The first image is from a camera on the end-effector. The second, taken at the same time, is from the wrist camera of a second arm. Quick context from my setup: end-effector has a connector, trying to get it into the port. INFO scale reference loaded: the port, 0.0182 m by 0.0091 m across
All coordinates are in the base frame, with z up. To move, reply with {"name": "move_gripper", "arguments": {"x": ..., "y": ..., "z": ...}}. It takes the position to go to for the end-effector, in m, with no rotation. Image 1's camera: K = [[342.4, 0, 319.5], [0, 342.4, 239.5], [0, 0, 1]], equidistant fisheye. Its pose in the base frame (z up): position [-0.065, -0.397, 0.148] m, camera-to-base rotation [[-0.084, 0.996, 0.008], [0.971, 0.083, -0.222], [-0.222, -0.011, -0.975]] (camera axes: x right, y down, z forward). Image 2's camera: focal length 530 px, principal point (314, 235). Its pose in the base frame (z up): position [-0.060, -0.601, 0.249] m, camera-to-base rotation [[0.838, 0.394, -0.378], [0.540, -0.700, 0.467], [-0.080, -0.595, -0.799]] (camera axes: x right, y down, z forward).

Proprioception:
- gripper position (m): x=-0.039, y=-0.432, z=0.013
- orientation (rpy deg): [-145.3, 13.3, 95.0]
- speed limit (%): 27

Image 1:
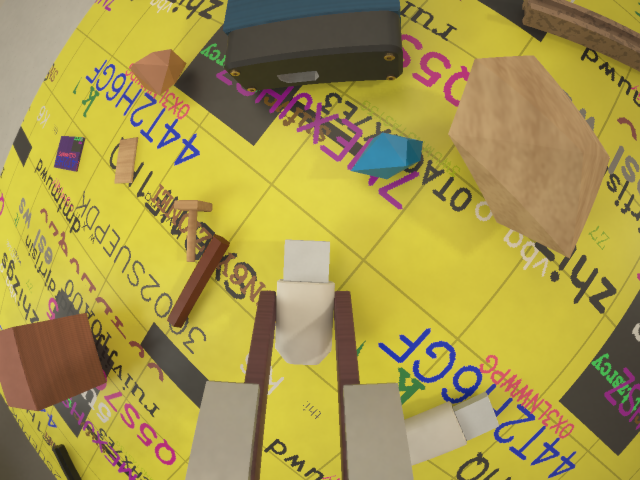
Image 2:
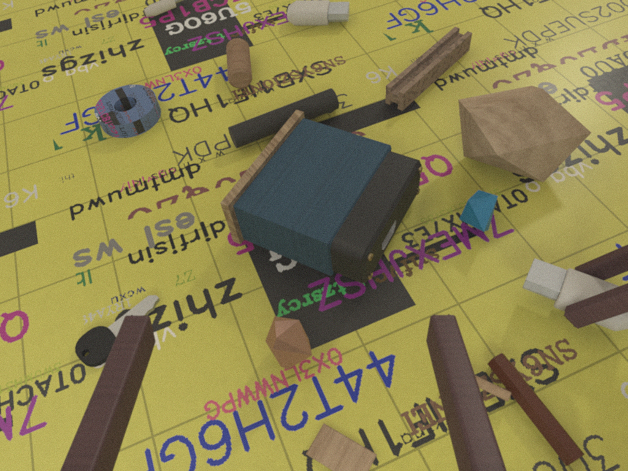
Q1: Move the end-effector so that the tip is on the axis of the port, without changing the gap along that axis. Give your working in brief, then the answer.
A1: Now at x=-0.039, y=-0.432, z=0.013
Move by x=0.000, y=-0.006, z=-0.002
x: -0.039 + 0.000 = -0.039
y: -0.432 - 0.006 = -0.438
z: 0.013 - 0.002 = 0.011
Answer: {"name": "move_gripper", "arguments": {"x": -0.039, "y": -0.438, "z": 0.011}}
